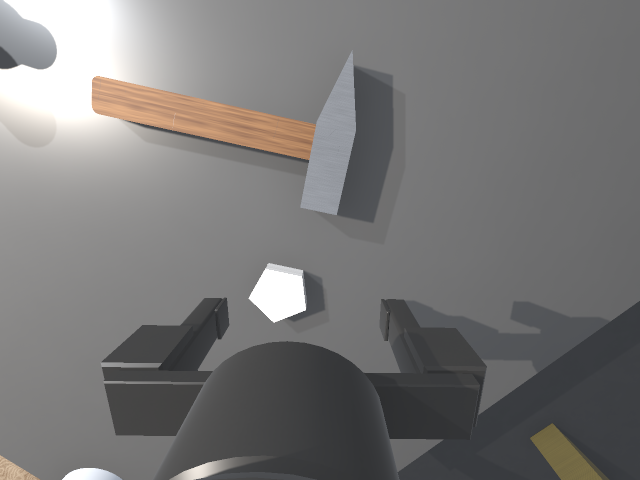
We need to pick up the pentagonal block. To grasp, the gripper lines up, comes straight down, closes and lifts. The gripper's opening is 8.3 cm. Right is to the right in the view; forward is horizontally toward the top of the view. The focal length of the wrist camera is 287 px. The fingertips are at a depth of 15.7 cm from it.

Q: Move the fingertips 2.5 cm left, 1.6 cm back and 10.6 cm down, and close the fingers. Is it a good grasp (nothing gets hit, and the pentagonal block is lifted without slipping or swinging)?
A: Yes
